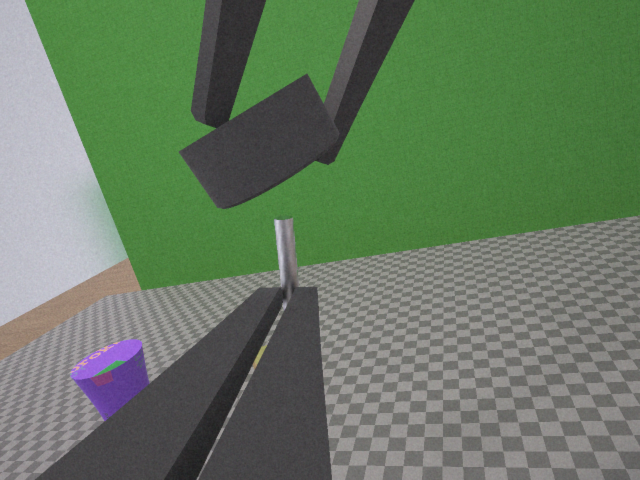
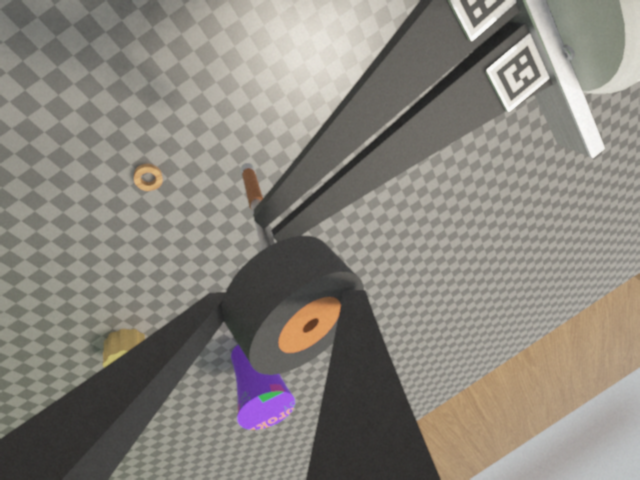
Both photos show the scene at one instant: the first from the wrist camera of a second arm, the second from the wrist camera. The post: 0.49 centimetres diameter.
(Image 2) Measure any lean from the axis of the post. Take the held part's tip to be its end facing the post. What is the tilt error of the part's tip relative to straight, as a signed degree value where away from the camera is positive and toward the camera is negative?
-18°

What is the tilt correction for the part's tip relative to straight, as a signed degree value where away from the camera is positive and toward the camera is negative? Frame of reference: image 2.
+18°

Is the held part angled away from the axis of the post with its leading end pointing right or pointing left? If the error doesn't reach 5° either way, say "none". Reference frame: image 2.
left

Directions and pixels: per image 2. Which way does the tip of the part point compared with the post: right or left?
Left
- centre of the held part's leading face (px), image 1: (278, 170)
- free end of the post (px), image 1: (283, 217)
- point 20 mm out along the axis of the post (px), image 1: (275, 138)
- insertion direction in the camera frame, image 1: [0.07, 0.96, 0.29]
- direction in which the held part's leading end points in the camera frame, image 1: [0.49, 0.81, 0.33]
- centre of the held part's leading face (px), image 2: (278, 285)
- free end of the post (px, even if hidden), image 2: (272, 263)
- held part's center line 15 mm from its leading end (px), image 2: (308, 322)
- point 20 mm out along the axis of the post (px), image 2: (282, 302)
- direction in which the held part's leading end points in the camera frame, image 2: [-0.58, -0.58, 0.57]
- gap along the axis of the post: 12.1 mm
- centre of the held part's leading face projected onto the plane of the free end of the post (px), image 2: (272, 263)
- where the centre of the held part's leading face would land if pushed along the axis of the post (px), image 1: (283, 217)

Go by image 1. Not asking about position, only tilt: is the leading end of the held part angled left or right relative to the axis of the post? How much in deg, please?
right, 26°

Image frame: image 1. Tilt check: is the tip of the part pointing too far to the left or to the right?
right
